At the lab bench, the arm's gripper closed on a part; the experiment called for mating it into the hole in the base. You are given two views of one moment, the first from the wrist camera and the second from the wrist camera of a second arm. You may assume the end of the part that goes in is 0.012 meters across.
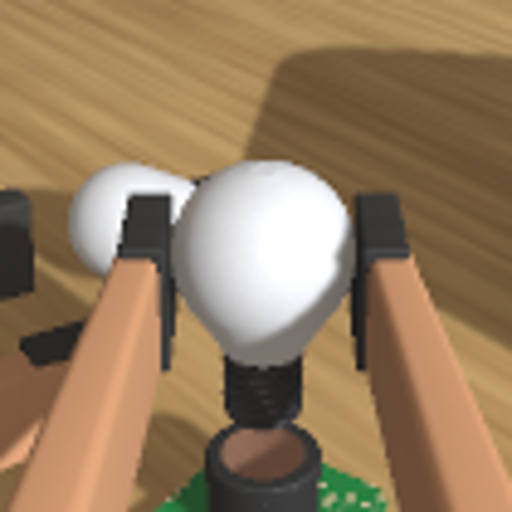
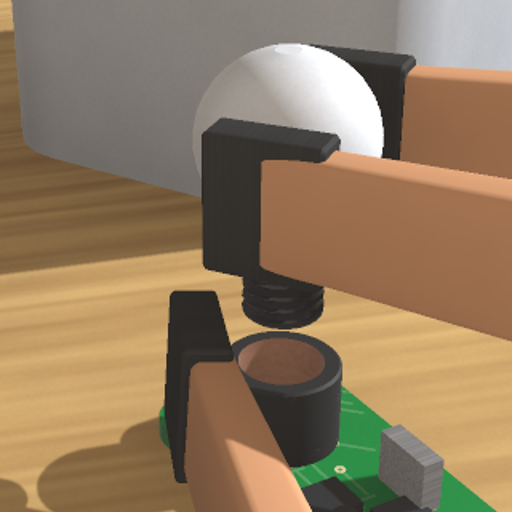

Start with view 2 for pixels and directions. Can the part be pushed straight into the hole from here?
Yes. It's lined up and straight, so push it straight in.
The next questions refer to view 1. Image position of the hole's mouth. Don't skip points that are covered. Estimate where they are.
(263, 452)
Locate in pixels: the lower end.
(263, 407)
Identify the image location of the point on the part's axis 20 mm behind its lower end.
(263, 295)
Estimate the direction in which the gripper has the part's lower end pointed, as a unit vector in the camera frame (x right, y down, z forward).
[0.00, 0.90, 0.43]
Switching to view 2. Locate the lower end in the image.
(282, 310)
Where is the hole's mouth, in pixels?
(281, 360)
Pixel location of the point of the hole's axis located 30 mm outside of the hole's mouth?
(285, 177)
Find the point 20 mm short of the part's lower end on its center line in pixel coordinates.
(285, 185)
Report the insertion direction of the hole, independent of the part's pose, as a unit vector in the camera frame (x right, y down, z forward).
[0.07, 0.89, 0.46]
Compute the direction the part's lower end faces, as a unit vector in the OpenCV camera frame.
[0.07, 0.89, 0.46]
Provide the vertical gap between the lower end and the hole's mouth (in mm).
9
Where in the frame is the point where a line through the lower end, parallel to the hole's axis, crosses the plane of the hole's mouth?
(281, 360)
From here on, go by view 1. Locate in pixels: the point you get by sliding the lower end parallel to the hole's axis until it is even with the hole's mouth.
(263, 452)
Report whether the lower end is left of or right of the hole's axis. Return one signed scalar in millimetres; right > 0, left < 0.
0
